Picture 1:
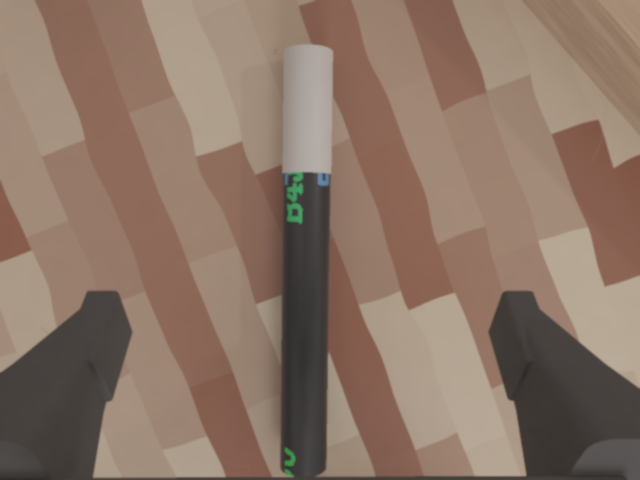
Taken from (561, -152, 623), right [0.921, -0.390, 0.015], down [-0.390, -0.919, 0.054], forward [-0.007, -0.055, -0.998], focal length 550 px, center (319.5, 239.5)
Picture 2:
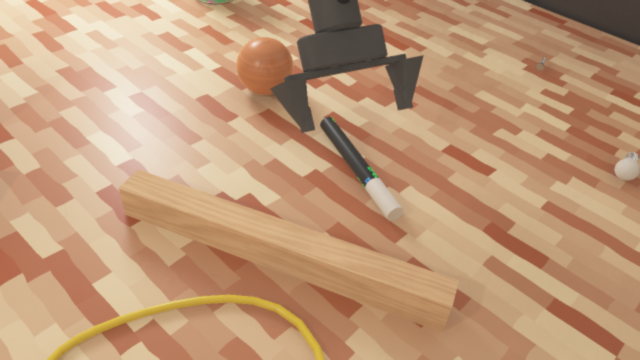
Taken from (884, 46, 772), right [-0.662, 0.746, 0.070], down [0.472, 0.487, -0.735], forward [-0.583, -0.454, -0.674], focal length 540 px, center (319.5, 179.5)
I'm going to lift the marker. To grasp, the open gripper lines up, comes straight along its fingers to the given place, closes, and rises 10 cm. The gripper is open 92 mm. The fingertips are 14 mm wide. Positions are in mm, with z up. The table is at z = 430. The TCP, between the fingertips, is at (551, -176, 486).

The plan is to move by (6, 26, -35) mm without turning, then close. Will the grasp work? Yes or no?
No
